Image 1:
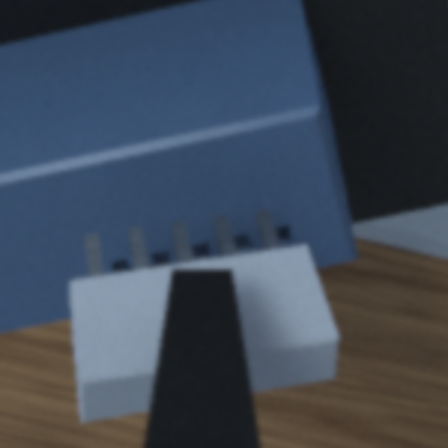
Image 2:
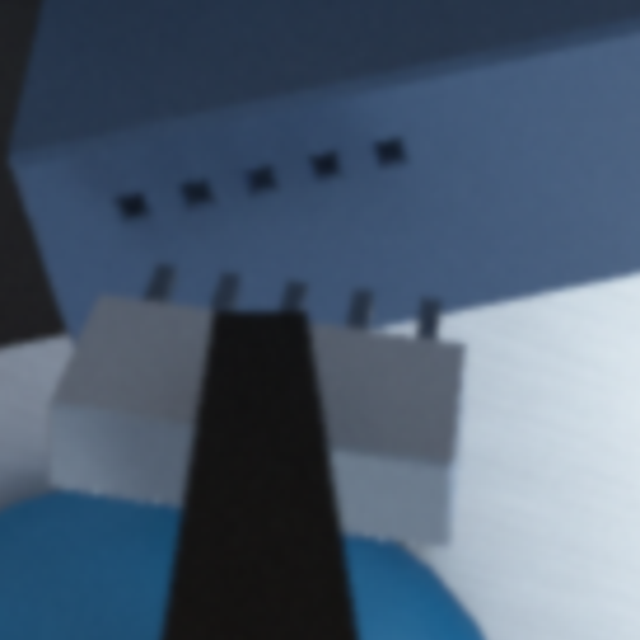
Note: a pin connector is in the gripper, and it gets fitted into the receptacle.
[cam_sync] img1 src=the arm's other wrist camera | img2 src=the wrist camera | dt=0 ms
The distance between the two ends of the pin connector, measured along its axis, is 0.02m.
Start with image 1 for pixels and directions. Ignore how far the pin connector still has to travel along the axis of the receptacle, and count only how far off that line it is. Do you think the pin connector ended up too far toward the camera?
Yes

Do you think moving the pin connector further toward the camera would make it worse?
Yes

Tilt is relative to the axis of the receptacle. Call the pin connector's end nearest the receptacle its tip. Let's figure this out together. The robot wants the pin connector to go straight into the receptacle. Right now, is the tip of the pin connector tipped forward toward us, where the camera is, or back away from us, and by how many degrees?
Forward toward us, 7 degrees.

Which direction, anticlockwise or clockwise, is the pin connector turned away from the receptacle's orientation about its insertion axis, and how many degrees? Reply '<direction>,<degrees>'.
clockwise,14

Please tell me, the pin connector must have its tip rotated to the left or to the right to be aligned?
To the right.

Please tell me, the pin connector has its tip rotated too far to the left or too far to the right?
Too far to the left.

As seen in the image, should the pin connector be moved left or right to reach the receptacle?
Right

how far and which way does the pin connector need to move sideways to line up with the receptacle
2.9 mm right

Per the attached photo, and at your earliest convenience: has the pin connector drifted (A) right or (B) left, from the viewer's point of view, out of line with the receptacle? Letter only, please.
B
